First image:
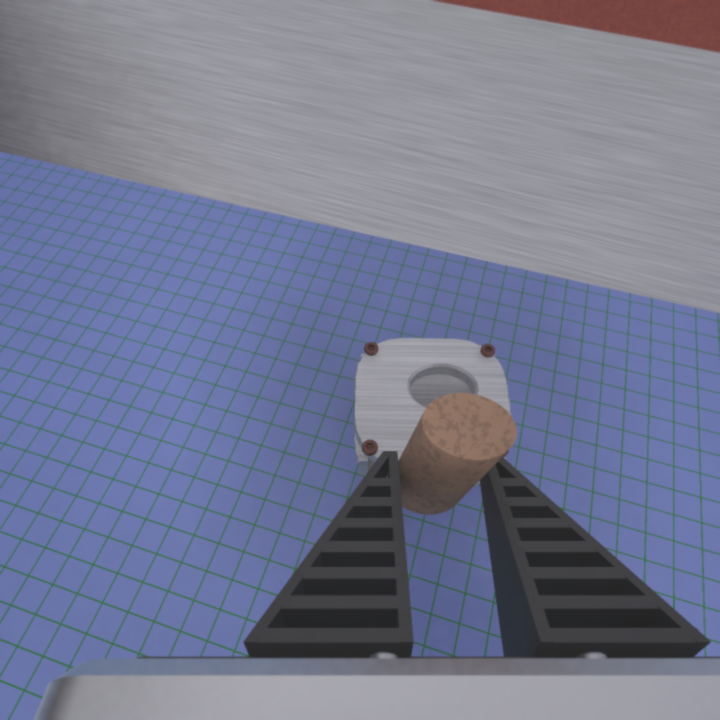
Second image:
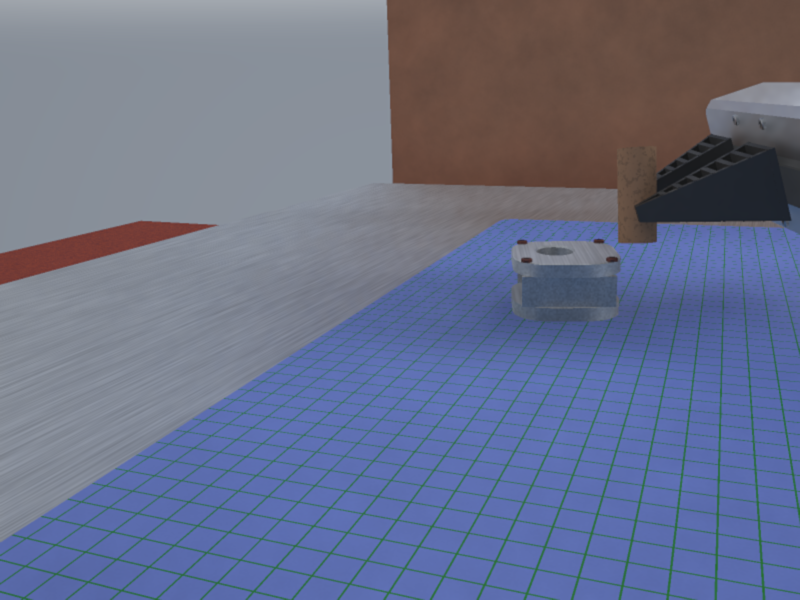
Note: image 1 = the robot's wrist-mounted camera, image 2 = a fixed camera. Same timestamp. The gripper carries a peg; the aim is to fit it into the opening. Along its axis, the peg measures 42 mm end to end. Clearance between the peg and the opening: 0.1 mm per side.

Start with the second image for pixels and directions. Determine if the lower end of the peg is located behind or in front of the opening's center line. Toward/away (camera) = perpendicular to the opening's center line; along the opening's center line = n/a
in front
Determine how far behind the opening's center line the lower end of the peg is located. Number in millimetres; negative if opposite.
-3
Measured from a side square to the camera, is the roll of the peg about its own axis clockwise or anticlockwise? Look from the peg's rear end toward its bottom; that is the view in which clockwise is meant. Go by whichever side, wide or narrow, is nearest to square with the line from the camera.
anticlockwise
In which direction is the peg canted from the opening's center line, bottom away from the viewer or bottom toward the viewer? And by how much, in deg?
toward, 8 degrees
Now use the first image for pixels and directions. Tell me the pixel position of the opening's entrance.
(442, 386)
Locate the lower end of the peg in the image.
(425, 486)
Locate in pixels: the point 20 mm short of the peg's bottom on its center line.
(443, 461)
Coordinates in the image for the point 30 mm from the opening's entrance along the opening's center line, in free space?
(456, 337)
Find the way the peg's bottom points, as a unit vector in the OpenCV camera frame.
[-0.14, 0.53, 0.84]
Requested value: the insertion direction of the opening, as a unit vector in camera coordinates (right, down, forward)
[0.00, 0.51, 0.86]
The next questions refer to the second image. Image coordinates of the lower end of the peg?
(637, 242)
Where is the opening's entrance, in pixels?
(554, 250)
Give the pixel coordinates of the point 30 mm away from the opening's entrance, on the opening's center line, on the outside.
(556, 186)
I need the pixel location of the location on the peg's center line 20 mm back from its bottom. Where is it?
(636, 197)
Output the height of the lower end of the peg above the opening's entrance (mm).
5 mm
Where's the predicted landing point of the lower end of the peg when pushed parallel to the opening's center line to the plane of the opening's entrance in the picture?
(636, 252)
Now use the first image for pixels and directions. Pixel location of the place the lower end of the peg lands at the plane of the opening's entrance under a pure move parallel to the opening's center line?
(423, 491)
